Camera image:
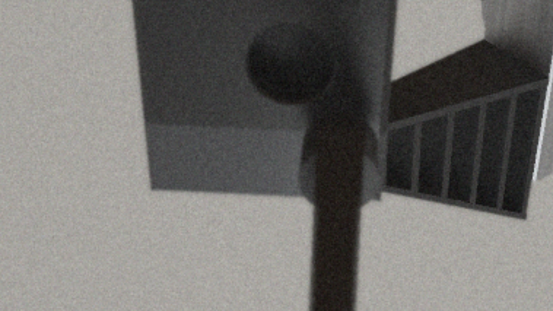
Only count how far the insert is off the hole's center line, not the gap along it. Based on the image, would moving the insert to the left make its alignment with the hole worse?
No

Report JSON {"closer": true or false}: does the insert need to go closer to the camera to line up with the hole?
{"closer": true}
